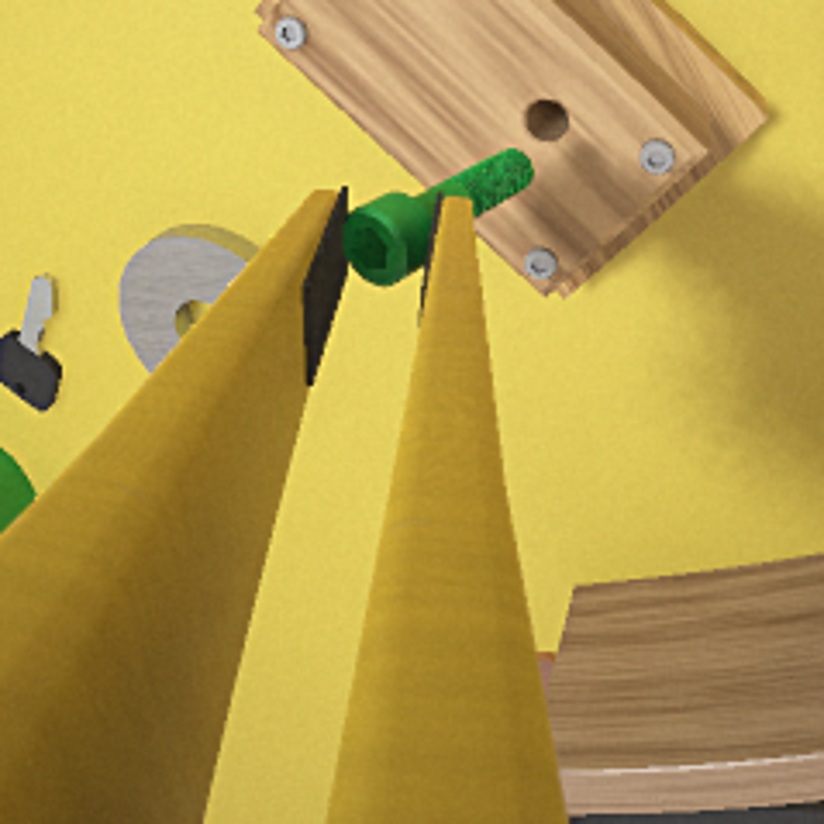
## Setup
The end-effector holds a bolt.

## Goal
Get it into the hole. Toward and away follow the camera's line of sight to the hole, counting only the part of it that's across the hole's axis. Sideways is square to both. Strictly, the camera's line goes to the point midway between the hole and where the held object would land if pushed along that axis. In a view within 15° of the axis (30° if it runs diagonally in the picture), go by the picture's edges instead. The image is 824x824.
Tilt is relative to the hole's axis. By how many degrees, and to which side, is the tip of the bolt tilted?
17° to the right

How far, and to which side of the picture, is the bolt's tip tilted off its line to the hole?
17° to the right

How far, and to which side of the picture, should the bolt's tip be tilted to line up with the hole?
17° to the left
